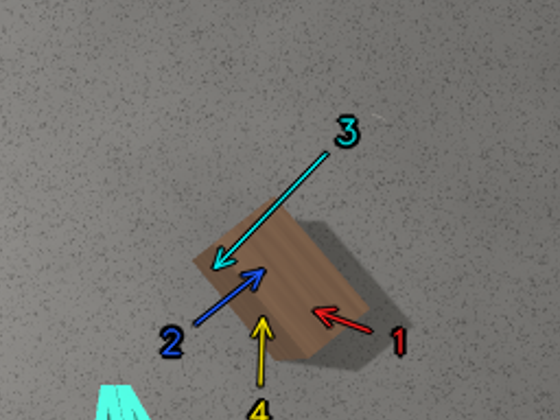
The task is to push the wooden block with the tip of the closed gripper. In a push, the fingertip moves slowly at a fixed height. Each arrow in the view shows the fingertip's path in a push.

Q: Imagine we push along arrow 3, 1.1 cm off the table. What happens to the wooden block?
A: It slides, and turns counterclockwise by about 65° (seen from above).
